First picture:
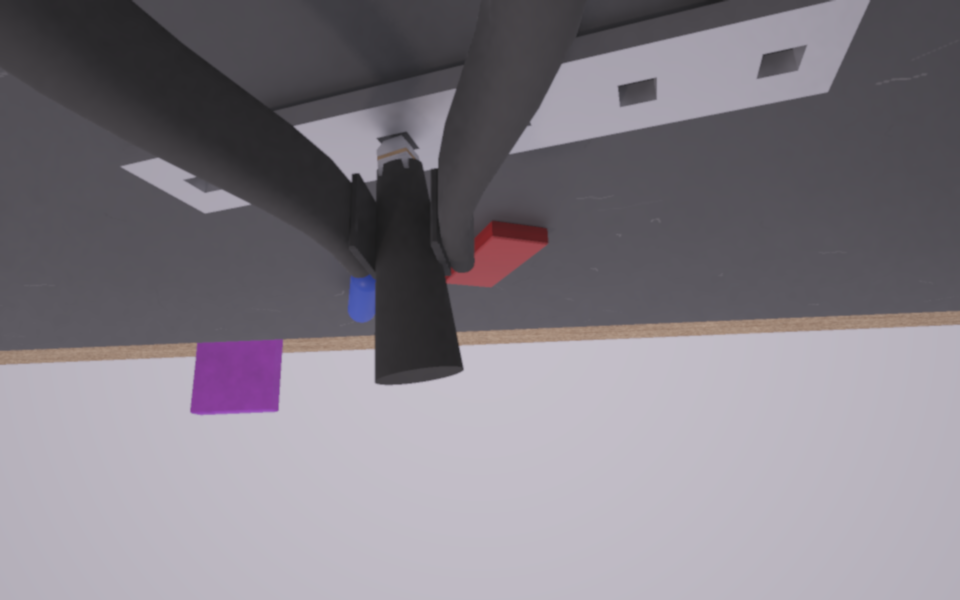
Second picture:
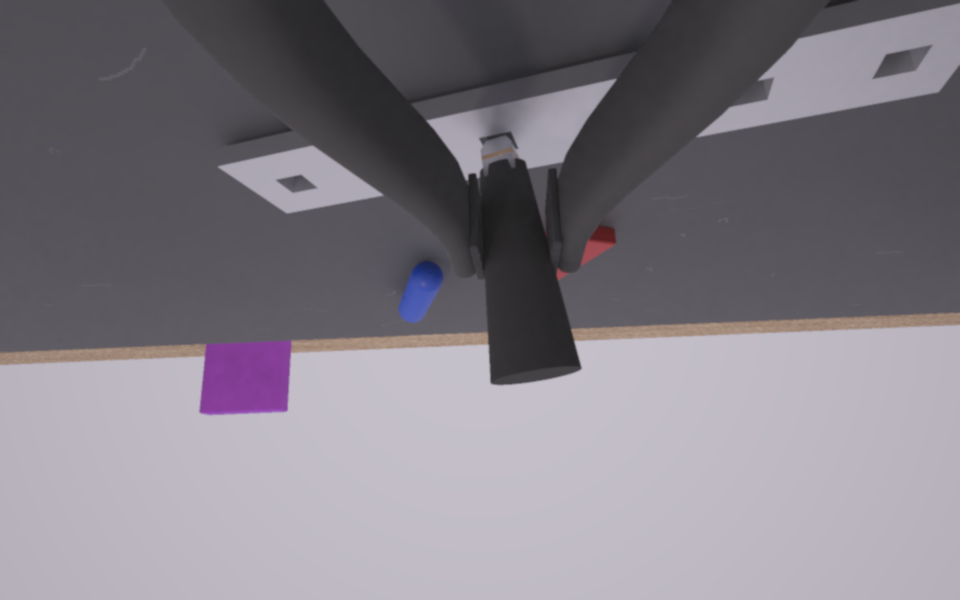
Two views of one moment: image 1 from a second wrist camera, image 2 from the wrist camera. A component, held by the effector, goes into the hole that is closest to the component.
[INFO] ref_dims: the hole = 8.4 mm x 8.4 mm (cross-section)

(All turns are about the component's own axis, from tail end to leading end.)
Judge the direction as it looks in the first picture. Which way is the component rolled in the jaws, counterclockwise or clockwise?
Counterclockwise

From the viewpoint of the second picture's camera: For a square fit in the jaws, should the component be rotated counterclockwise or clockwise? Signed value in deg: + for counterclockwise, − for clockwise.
-14

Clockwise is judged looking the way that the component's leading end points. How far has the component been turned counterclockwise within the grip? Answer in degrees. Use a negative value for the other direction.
14

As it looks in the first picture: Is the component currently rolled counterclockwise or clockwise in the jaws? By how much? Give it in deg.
Counterclockwise, 14 deg
